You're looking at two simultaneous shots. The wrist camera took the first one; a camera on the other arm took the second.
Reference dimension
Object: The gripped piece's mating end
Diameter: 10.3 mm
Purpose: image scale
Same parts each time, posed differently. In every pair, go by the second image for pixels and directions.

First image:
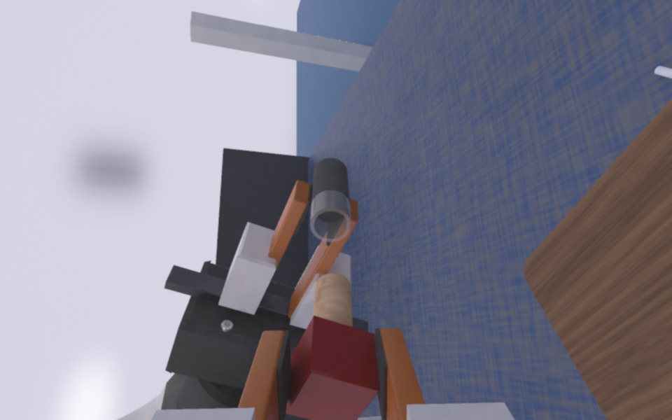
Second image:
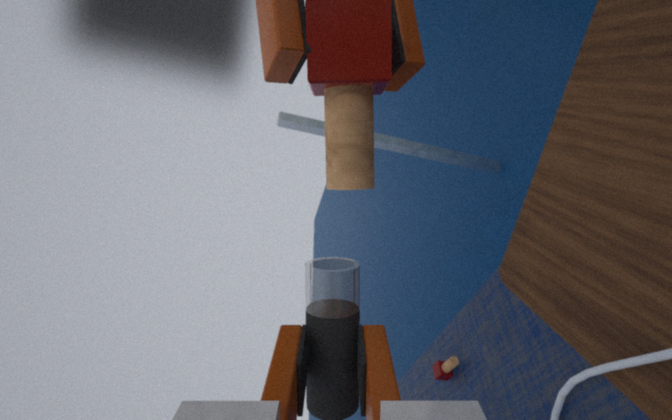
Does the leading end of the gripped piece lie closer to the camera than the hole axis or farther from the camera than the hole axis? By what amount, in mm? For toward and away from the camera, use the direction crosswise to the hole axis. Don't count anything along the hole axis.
7.7 mm closer
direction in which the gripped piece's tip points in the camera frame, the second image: [0.02, 0.99, 0.11]

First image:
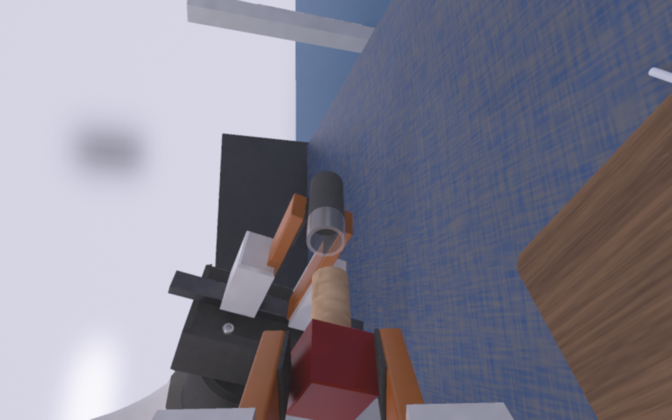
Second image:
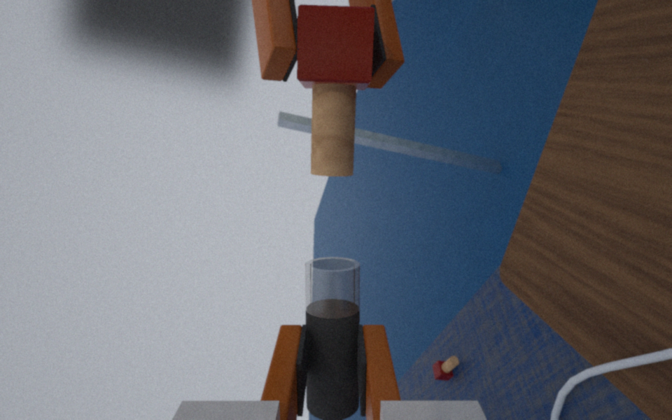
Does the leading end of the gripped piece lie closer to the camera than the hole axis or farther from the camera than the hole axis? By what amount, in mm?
4.1 mm farther
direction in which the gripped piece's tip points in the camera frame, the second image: [-0.03, 0.98, 0.18]

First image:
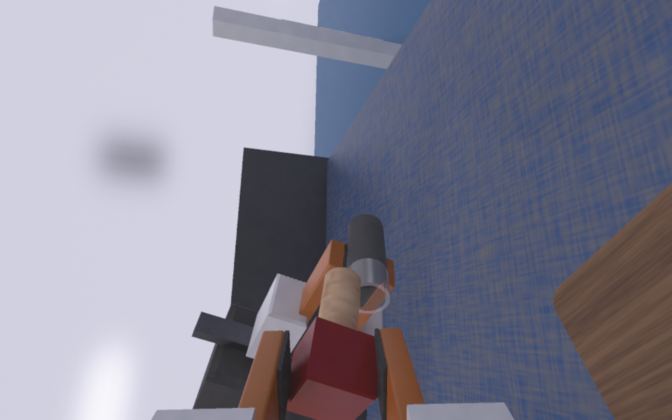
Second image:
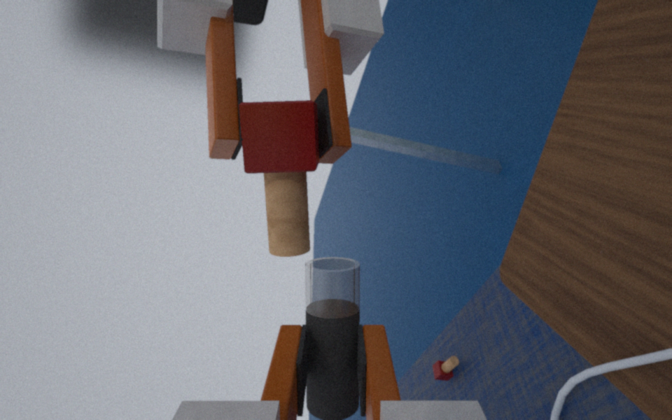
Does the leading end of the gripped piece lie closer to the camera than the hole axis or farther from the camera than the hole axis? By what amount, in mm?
6.2 mm farther
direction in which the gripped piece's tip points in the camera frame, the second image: [0.03, 0.98, 0.22]

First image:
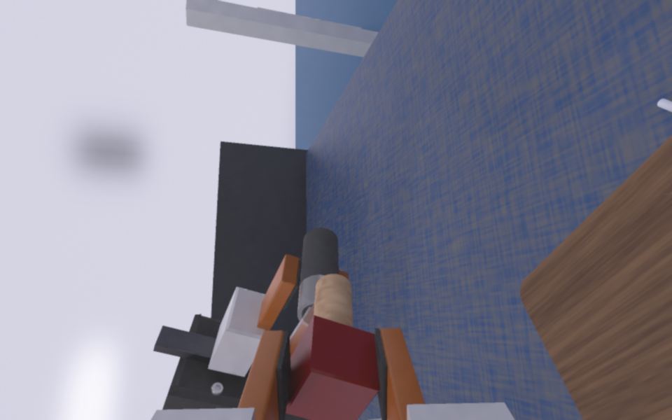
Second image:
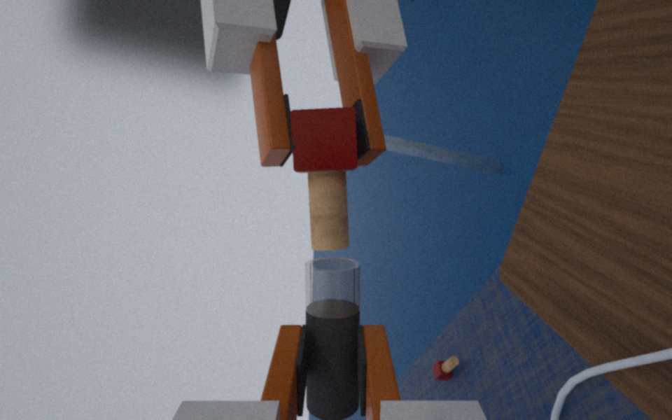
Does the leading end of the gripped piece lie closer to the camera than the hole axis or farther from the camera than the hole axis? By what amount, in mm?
13.6 mm farther
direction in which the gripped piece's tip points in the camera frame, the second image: [0.05, 1.00, 0.06]

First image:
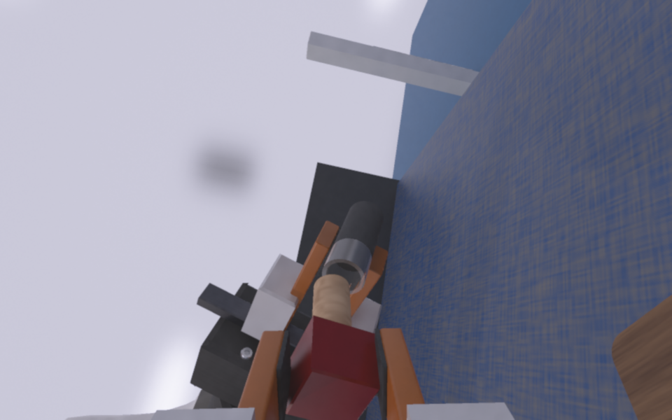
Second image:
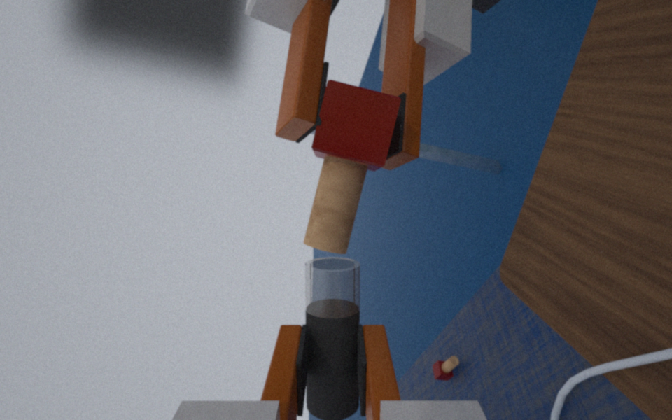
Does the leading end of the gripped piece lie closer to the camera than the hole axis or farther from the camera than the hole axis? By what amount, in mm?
2.0 mm closer
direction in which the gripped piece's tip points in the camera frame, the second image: [-0.24, 0.97, 0.02]

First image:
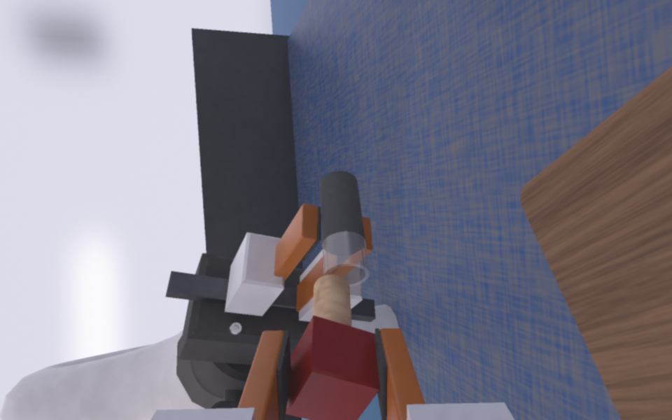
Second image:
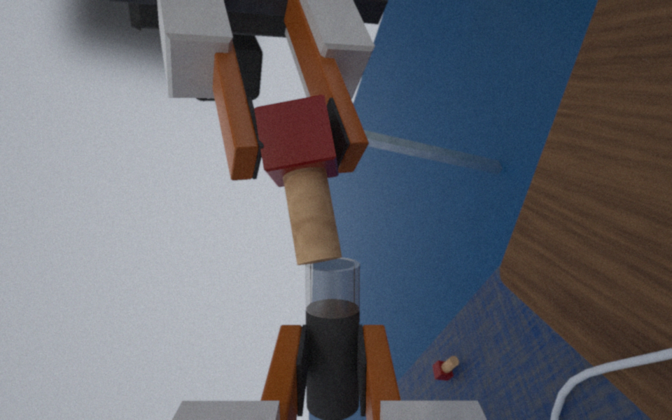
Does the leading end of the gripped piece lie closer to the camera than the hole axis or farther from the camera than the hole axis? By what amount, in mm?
4.7 mm closer
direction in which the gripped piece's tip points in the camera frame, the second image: [0.18, 0.97, -0.18]
